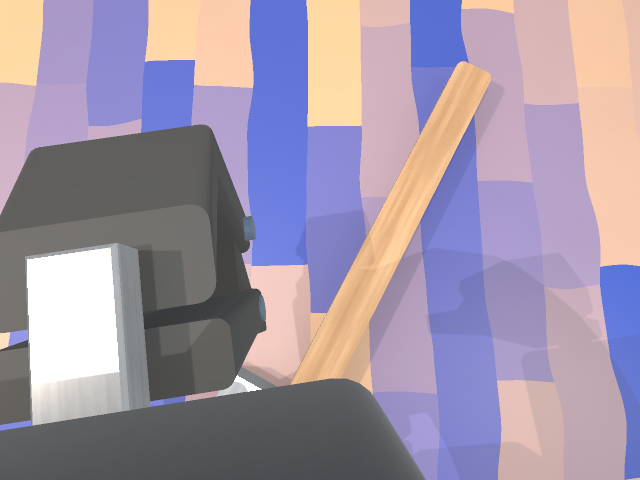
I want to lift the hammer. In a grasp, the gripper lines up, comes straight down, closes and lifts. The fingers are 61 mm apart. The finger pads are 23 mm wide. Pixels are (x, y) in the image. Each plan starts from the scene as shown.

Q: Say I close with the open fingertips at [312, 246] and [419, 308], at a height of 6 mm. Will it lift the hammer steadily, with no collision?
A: Yes

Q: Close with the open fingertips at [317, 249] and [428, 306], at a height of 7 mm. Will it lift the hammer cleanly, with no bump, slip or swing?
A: Yes.

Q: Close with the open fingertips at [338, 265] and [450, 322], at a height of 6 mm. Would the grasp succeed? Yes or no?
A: Yes
